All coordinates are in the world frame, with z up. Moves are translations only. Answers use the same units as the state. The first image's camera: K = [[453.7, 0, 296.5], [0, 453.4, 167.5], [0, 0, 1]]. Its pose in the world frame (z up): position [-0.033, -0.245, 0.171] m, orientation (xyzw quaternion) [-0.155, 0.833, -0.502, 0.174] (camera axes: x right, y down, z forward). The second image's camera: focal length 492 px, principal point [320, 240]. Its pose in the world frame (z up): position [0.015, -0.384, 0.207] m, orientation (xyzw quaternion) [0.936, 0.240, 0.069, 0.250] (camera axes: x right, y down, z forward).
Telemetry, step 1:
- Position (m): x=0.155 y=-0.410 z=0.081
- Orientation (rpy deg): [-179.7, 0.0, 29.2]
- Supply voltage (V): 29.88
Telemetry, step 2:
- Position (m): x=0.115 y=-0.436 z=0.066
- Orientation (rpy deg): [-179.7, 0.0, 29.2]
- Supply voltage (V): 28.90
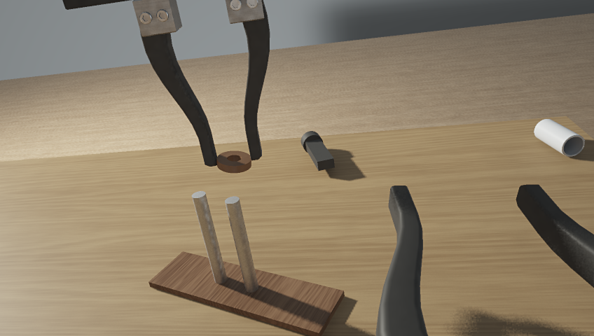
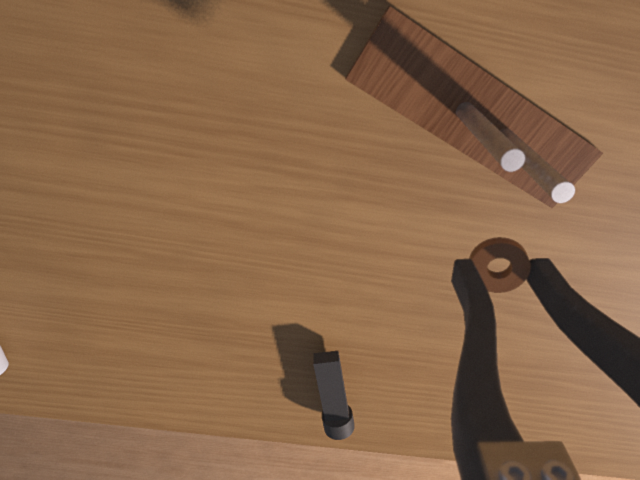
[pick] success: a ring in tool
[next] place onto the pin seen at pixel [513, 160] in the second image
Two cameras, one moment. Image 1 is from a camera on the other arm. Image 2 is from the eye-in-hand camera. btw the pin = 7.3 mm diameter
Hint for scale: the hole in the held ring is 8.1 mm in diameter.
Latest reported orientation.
[-179.7, 0.0, 29.2]
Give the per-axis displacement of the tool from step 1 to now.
x=-0.040 y=-0.026 z=-0.015
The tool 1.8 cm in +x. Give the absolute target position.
x=0.133 y=-0.436 z=0.066
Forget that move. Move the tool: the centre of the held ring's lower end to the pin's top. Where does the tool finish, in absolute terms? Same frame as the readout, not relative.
x=0.097 y=-0.405 z=0.064
